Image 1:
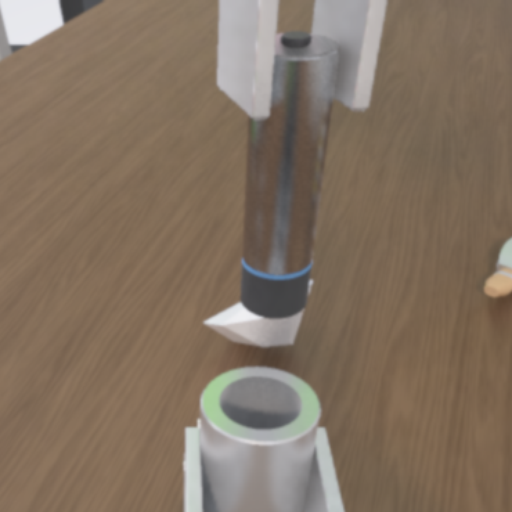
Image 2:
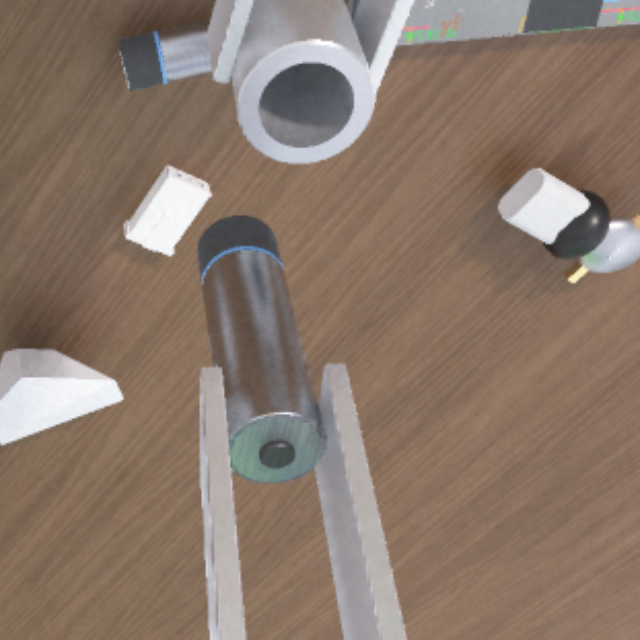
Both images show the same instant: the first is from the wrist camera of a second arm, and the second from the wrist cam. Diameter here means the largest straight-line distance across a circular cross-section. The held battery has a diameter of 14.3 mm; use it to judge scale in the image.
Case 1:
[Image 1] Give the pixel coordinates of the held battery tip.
(273, 300)

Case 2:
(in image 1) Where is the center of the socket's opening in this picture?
(260, 401)

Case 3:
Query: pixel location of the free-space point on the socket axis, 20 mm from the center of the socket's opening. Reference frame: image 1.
(269, 312)

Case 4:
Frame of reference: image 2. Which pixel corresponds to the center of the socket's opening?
(306, 106)

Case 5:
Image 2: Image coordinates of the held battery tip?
(236, 247)

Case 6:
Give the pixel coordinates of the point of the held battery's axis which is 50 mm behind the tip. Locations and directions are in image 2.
(276, 451)

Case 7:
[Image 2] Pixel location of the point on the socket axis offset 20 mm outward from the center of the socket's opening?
(322, 172)

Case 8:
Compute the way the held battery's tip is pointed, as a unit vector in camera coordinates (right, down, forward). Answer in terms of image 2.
[-0.05, -0.64, 0.77]

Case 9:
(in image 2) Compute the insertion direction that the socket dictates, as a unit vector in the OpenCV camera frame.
[-0.02, -0.68, 0.73]

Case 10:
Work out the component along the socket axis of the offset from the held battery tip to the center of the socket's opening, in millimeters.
6 mm

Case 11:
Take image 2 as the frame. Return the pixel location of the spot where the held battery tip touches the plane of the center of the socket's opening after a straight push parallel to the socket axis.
(234, 226)

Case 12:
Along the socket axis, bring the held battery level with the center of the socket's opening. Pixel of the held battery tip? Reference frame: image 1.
(270, 325)

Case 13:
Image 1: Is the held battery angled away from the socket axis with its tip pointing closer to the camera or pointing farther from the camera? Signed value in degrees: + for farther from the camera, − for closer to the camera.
3.5

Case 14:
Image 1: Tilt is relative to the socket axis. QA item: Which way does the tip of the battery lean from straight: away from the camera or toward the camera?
The tip leans 3.5° away from the camera.

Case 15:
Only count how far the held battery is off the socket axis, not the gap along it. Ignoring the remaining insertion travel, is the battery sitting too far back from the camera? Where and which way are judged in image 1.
Yes.

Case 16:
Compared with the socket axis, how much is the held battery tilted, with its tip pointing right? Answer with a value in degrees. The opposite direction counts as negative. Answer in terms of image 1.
0.8

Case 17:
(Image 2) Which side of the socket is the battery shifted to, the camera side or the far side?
The far side, 22 mm.

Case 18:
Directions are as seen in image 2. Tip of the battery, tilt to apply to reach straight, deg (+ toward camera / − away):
2.4°

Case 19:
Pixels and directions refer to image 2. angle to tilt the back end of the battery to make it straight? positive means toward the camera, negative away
-2.4°
